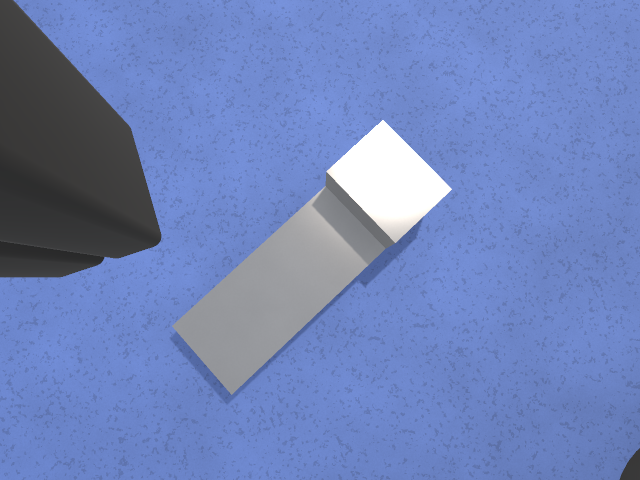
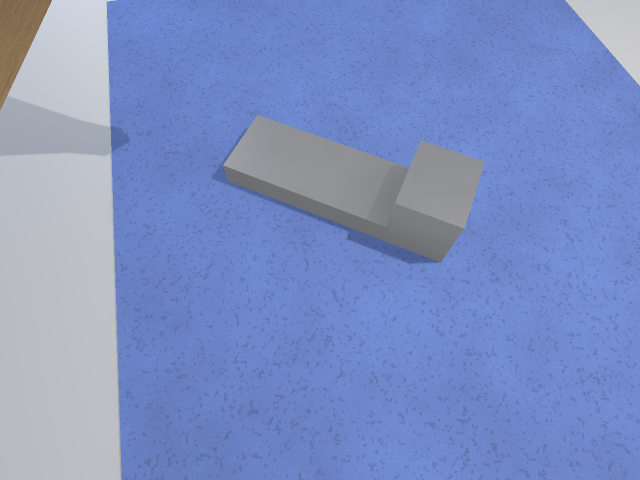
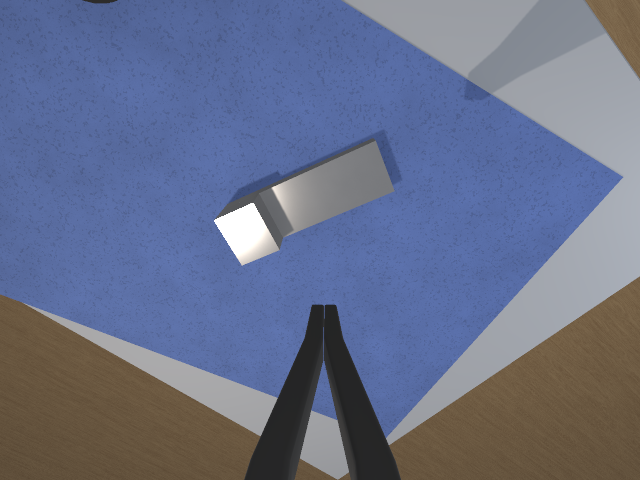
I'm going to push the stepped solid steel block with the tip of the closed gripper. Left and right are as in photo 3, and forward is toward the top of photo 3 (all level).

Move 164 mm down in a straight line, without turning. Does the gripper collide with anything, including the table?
No
